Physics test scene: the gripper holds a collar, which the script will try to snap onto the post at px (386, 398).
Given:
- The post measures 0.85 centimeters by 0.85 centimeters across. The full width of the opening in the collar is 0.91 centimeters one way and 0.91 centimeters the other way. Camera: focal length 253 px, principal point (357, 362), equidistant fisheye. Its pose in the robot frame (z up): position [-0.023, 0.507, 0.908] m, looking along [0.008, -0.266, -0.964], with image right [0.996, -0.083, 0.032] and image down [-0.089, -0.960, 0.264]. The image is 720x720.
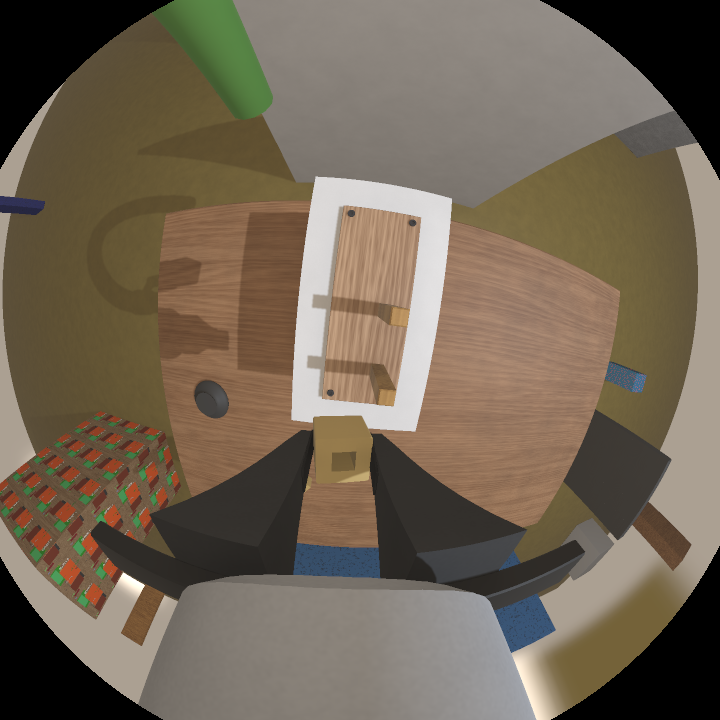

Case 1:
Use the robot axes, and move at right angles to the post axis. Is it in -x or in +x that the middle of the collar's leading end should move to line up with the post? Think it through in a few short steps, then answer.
Move right ≈ 24.6 mm, along [1.00, 0.03, 0.00]
Move away from the camera ≈ -8.8 mm, along [0.03, -1.00, 0.00]
x: 24.6 × 1.0 + -8.8 × 0.03 = 24.3 mm
So: +x

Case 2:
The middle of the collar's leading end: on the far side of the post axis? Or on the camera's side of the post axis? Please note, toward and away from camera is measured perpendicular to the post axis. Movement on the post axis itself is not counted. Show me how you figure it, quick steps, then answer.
Leading end at (337, 436), post at (386, 398)
Gap along the axis ≈ 15.8 mm
Pushed straight on, it lands at (338, 420)
Its miss has a component of 16.1 px away from the camera
Scale that way ≈ 1.83 px/mm
Offset = 16.1 / 1.83 = 8.8 mm
So: far side

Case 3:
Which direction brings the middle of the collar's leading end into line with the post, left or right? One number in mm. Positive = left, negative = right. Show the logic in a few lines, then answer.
Leading end at (337, 436), post at (386, 398)
Gap along the axis ≈ 15.8 mm
Pushed straight on, it lands at (338, 420)
Its miss has a component of 50.4 px left
Scale that way ≈ 2.05 px/mm
Offset = 50.4 / 2.05 = 24.6 mm
So: -24.6

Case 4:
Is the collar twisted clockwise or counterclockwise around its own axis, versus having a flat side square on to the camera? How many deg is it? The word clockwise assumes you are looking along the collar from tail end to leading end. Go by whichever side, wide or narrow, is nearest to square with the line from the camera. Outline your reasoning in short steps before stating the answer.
Across its leading end, its midline runs from (313, 437) to (360, 435)
Square to the camera, that would run from (314, 442) to (360, 431)
So it's rolled about 14° clockwise
So: clockwise, 14°

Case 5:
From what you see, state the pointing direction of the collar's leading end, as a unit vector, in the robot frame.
[-0.17, 0.00, -0.99]

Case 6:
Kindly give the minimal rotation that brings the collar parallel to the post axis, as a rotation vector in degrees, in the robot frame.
[0, -10, 0]
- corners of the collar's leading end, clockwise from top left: (313, 416), (362, 414), (359, 455), (313, 457)
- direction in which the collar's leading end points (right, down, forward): [-0.20, -0.25, 0.95]
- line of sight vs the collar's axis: 32°
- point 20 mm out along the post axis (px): (393, 417)
